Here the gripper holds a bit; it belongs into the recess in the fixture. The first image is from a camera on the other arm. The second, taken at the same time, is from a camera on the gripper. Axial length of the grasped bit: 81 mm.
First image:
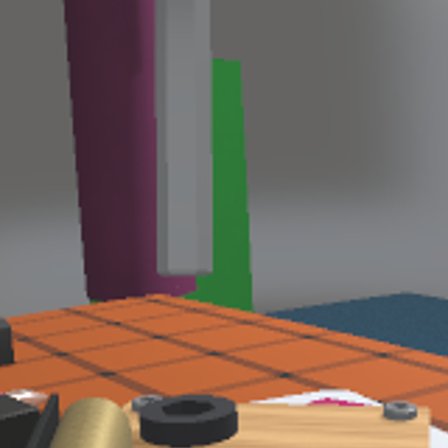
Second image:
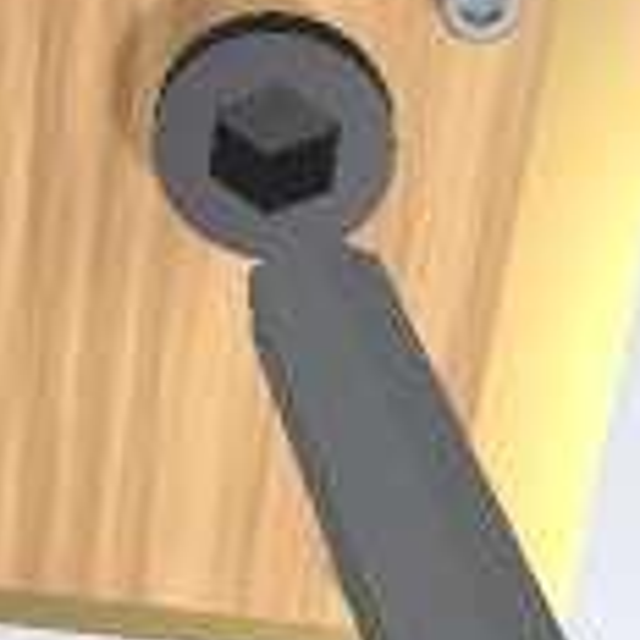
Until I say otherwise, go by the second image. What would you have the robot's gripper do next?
Swing the bit's tail end 11° left, pivoting on its tip. Roll it 11° clockwise, as seen from its tail end. Shift the bit 3 mm left. Then slide it straight in.
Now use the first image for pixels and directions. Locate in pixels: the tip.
(185, 275)
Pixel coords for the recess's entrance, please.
(187, 408)
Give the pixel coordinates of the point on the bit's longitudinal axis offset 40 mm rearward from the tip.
(183, 50)
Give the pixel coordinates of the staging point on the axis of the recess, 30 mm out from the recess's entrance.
(176, 234)
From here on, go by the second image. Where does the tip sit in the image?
(313, 293)
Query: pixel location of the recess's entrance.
(274, 149)
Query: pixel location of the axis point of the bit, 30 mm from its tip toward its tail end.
(418, 541)
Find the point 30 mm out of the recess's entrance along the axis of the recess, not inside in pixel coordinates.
(266, 335)
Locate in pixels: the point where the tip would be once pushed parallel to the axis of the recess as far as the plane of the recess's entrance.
(314, 157)
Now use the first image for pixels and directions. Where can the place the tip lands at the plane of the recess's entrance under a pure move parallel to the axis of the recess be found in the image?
(193, 403)
